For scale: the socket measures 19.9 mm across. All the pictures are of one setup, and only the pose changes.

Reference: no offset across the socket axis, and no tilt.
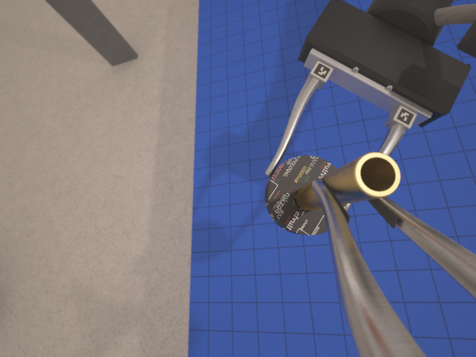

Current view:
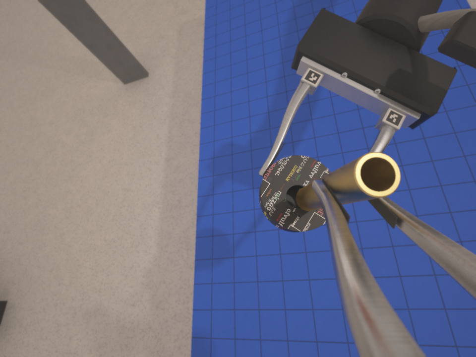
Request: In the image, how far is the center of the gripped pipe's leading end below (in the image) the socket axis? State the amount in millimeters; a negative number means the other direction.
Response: 3.4

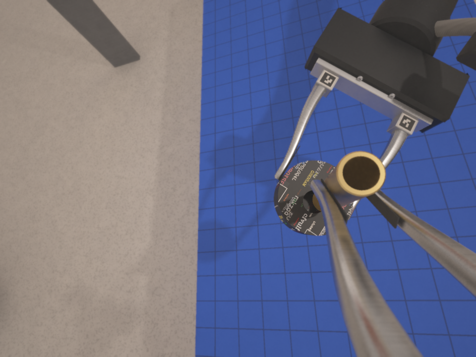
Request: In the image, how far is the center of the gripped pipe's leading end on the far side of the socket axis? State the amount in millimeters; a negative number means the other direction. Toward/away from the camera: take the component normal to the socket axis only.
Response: 3.0

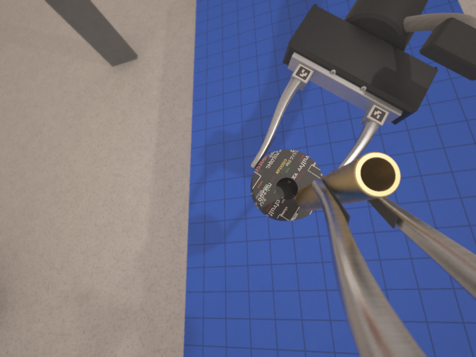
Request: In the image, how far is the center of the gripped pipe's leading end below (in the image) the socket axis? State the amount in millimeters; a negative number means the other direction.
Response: 11.8
